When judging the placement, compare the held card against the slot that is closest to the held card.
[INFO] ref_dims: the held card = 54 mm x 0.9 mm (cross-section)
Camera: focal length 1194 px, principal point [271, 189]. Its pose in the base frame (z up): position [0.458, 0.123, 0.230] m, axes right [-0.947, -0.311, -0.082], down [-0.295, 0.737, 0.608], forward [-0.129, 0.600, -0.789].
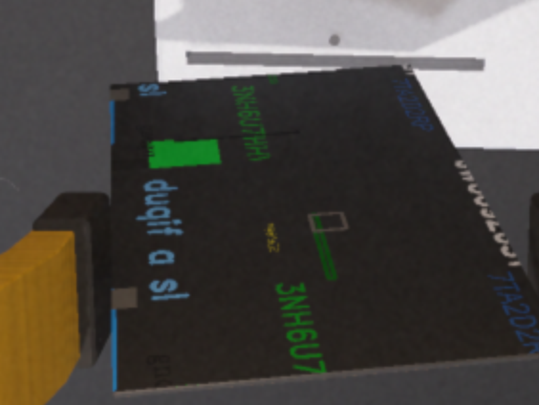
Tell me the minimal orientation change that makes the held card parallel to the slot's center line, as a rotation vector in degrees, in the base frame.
[-2, 11, 2]
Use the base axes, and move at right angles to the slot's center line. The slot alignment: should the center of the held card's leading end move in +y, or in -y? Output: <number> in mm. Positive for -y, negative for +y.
3
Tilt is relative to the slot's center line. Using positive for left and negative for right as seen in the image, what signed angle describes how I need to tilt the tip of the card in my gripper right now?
-12°
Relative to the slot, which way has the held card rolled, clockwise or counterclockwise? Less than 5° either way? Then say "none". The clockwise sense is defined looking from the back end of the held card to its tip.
none
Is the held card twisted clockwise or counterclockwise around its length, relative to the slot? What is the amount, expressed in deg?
counterclockwise, 1°
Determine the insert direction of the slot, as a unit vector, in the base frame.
[-0.06, 0.16, -0.99]
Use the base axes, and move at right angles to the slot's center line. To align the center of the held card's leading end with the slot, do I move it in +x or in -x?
-x
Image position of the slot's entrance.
[334, 61]
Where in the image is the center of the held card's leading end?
[261, 76]
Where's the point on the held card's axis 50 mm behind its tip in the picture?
[301, 218]
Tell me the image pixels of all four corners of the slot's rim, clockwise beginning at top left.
[185, 50], [485, 58], [484, 71], [186, 64]
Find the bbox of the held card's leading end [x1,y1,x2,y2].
[118, 64, 402, 88]
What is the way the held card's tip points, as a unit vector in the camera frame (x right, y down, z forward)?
[-0.12, -0.49, 0.86]
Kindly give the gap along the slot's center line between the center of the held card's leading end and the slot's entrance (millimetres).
11 mm
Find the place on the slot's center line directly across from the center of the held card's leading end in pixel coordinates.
[331, 83]
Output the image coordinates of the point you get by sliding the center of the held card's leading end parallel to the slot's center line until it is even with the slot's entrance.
[266, 54]
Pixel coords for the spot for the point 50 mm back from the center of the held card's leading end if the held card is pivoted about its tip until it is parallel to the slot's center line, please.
[229, 211]
